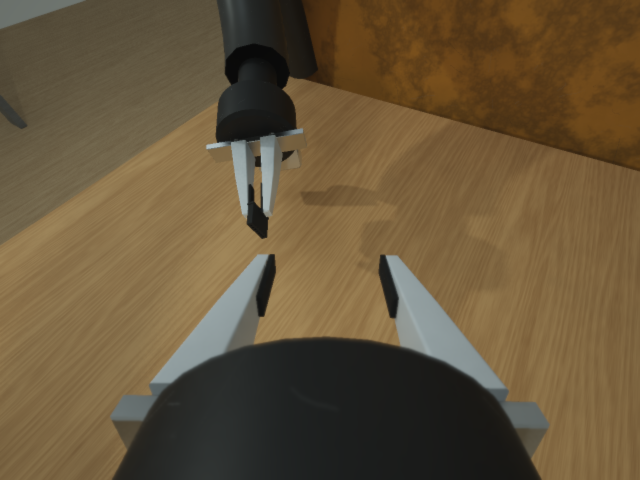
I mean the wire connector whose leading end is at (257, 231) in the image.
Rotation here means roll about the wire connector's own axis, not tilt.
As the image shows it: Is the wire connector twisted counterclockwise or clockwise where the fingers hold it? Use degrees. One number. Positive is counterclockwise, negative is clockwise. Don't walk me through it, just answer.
13
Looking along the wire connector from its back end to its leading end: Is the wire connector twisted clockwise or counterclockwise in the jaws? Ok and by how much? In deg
clockwise, 13°
